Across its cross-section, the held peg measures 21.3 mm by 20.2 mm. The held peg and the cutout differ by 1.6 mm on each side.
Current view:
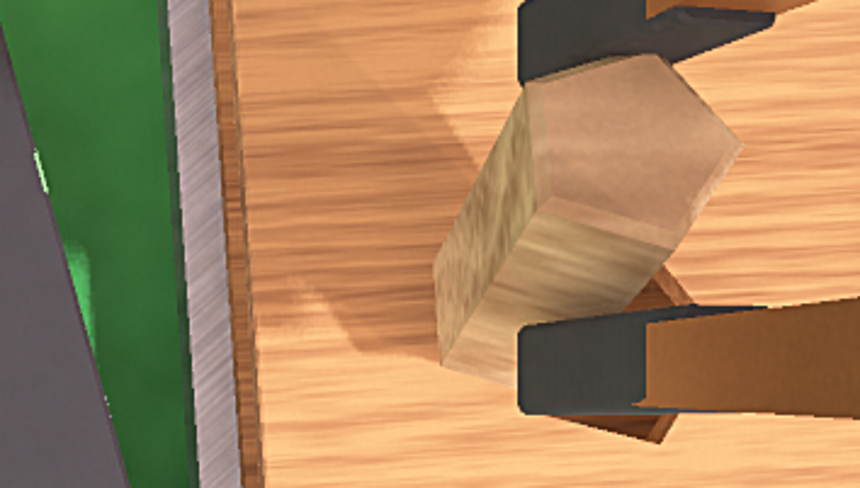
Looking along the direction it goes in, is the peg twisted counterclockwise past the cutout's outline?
No.

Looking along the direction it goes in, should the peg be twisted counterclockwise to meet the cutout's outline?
Yes.

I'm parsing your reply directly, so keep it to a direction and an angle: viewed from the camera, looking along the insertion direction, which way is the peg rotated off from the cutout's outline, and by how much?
clockwise 4°

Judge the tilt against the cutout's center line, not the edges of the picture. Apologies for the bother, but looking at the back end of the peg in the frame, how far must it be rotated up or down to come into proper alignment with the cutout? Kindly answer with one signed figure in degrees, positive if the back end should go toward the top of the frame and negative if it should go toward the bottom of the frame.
-16°

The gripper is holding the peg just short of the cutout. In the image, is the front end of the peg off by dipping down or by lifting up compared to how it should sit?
down

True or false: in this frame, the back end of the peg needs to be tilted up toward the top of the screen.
False

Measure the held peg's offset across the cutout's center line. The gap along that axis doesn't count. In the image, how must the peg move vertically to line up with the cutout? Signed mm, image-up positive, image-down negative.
-6 mm

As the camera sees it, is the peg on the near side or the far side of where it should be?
the near side
